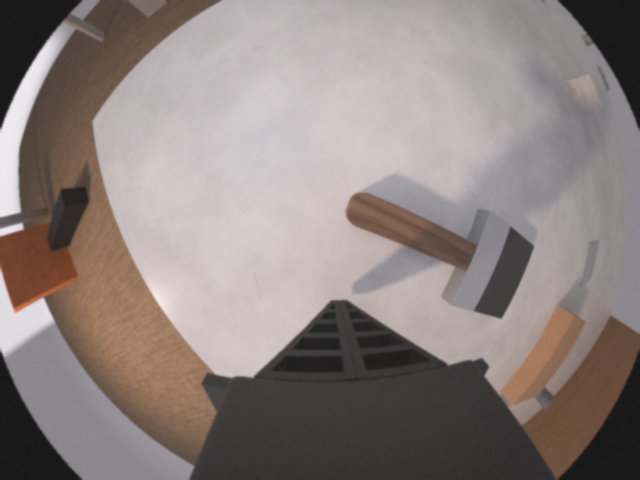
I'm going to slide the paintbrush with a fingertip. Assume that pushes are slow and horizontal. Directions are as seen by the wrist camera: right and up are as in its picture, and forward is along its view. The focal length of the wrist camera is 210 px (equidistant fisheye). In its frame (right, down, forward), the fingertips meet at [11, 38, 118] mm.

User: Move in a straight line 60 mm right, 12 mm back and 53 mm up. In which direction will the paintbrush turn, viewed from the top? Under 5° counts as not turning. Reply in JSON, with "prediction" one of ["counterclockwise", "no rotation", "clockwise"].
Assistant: {"prediction": "clockwise"}
